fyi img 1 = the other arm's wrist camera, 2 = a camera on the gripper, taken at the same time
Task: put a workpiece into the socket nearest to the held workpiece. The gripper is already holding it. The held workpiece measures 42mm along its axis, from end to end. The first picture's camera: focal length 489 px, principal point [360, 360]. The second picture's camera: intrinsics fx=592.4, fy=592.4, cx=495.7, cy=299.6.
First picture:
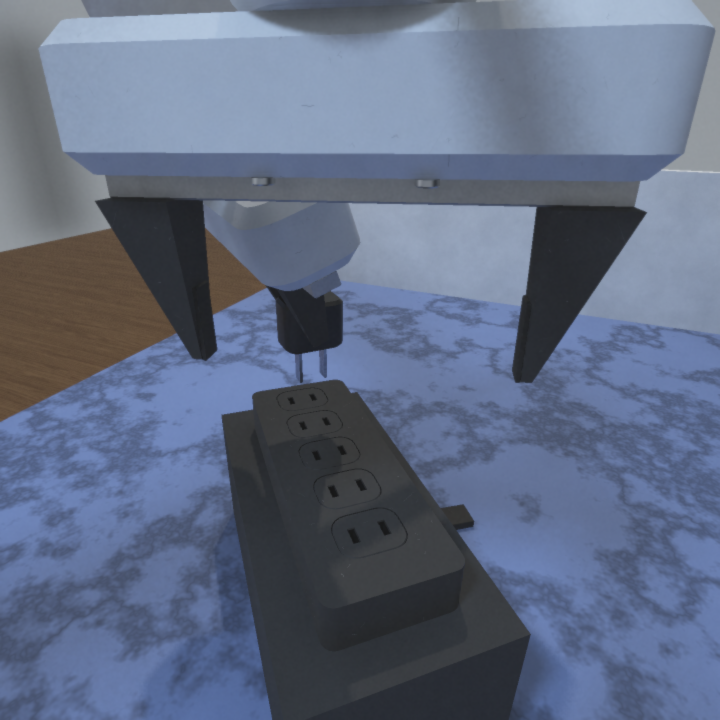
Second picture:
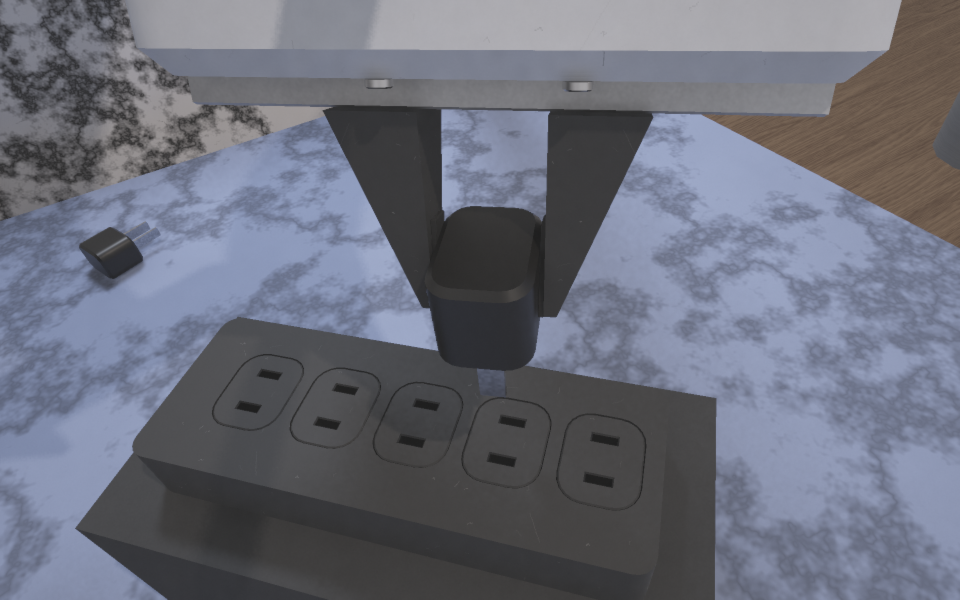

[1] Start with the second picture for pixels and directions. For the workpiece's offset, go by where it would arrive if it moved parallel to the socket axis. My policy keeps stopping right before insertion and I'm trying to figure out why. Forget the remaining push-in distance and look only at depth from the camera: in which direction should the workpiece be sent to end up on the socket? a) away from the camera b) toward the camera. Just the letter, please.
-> b
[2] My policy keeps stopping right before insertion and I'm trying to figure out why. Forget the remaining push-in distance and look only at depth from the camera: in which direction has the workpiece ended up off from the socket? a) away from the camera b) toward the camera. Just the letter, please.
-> a
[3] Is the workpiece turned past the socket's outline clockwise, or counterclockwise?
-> counterclockwise
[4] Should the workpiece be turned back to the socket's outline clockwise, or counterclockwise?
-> clockwise
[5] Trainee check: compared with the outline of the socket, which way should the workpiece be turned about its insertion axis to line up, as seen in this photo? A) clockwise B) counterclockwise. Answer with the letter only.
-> A
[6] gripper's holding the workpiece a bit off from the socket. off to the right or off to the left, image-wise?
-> to the left
